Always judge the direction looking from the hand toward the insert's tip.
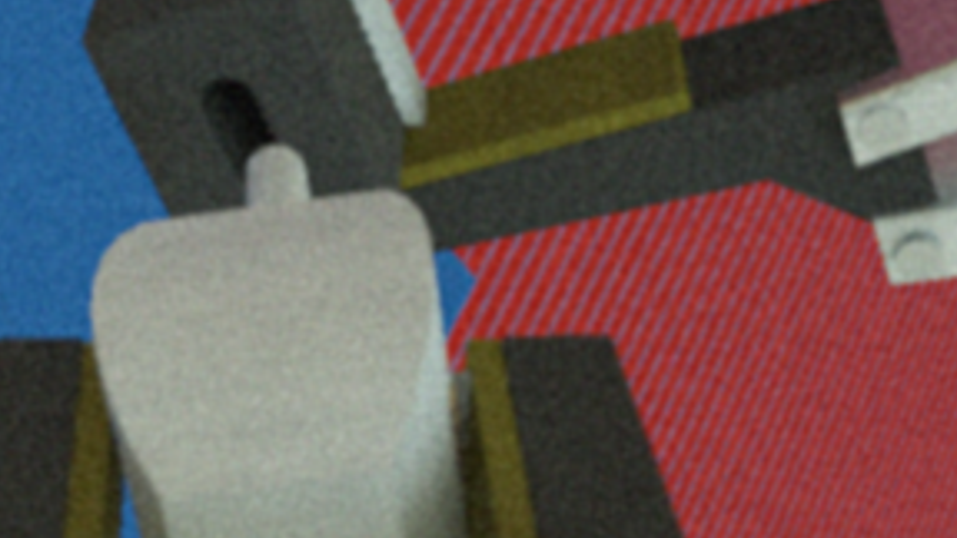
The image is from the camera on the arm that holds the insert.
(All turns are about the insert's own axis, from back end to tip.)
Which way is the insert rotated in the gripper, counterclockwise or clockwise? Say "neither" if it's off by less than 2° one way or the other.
counterclockwise
